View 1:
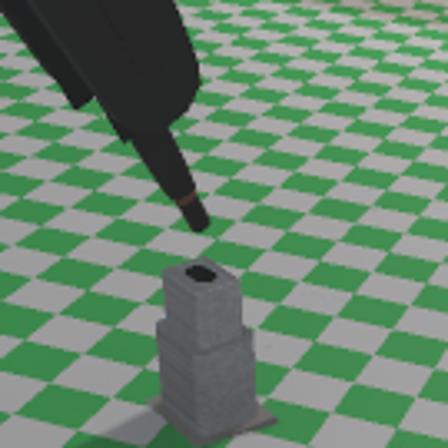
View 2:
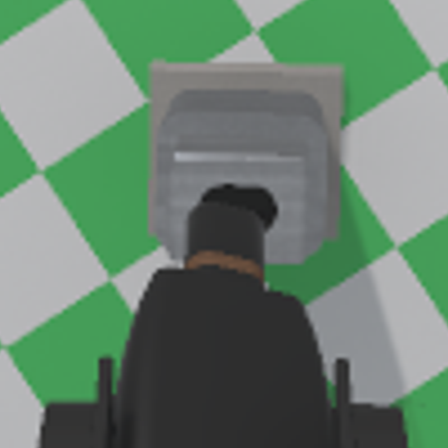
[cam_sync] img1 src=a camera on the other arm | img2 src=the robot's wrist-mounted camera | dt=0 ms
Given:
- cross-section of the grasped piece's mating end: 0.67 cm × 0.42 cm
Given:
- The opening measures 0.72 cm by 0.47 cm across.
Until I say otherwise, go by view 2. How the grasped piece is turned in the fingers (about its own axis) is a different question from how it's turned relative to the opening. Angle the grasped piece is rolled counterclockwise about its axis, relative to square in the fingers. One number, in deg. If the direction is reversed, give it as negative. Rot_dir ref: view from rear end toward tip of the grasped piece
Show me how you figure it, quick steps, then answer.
Across its tip, its midline runs from (187, 214) to (262, 232)
Square in the fingers, that would run from (186, 223) to (263, 223)
So it's rolled about 16° clockwise
So: -16

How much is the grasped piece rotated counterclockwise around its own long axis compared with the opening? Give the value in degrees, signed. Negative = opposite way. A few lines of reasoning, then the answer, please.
Across its tip, its midline runs from (187, 214) to (262, 232)
Matched to the opening, that would run from (186, 223) to (263, 223)
So it's rolled about 16° clockwise
So: -16

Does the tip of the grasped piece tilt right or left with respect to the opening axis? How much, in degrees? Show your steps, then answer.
Tip at (225, 223)
20 mm back along its center line: (223, 382)
If it were straight, that would be at (216, 278)
The difference has a component of 6.2 px right
At about 13.27 px/mm, that's 6.2 / 13.27 = 0.5 mm
Its rear end leans asin(0.5 / 20) = 1° that way, so its tip points left
So: Left, 1 degree

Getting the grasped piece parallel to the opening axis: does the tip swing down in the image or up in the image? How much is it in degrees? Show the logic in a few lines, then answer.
Tip at (225, 223)
20 mm back along its center line: (223, 382)
If it were straight, that would be at (216, 278)
The difference has a component of 111.0 px down in the image
At about 12.98 px/mm, that's 111.0 / 12.98 = 8.6 mm
Its rear end leans asin(8.6 / 20) = 25° that way, so its tip points up in the image
So: Down, 25 degrees
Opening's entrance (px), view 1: (200, 274)
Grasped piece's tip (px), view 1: (199, 221)
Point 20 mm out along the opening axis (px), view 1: (194, 173)
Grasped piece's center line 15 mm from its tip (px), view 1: (164, 160)
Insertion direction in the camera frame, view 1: [-0.02, 0.84, 0.55]
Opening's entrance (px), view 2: (237, 210)
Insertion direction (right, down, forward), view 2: [0.03, -0.11, 0.99]
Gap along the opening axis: 10.1 mm
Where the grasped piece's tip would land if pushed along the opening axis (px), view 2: (228, 200)
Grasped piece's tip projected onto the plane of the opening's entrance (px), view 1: (202, 271)
